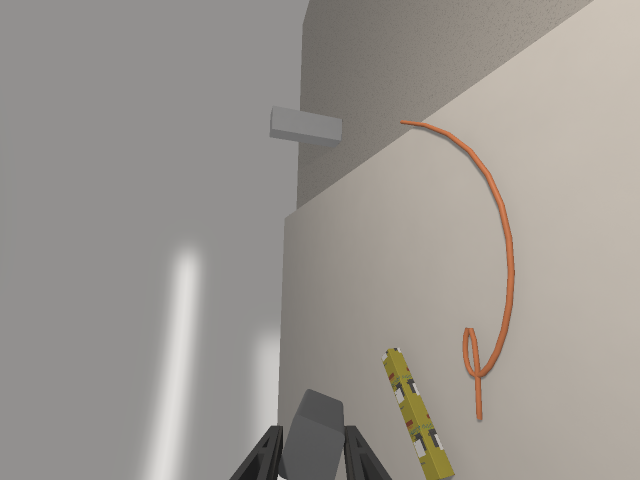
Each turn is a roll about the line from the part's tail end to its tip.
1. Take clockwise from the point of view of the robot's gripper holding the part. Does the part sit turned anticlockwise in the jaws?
No
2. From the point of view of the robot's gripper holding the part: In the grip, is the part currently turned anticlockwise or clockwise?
Clockwise
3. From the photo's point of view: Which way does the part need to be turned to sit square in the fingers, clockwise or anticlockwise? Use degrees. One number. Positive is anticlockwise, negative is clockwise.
+18.3
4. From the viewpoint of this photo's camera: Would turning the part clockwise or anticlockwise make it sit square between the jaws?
Anticlockwise
